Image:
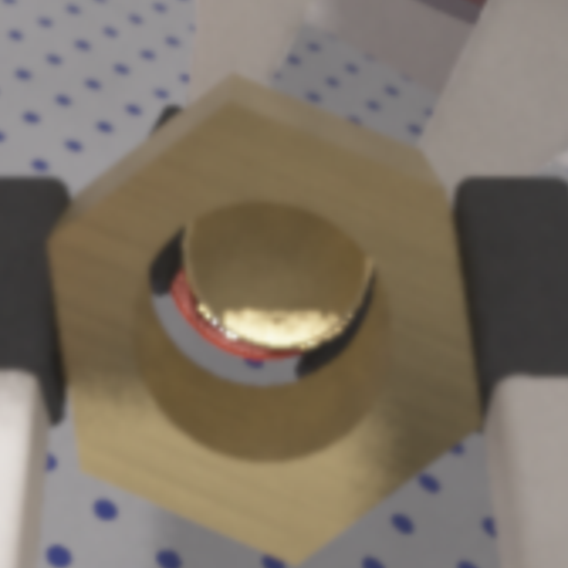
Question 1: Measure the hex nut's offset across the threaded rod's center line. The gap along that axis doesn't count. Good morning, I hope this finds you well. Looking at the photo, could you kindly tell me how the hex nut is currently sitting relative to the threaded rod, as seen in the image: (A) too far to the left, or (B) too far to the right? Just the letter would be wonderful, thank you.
A
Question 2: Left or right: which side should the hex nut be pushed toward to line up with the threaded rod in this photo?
right
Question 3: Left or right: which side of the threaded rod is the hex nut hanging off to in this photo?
left
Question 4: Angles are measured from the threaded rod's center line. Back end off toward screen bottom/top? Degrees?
Toward screen bottom, 15°
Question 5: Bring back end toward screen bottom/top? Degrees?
Toward screen top, 15°
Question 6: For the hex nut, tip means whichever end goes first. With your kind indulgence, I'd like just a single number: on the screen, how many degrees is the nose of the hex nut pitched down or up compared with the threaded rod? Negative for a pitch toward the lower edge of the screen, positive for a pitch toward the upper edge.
+15°
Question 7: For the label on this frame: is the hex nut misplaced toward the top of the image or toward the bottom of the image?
Bottom
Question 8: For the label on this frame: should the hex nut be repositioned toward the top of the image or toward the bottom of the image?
Top
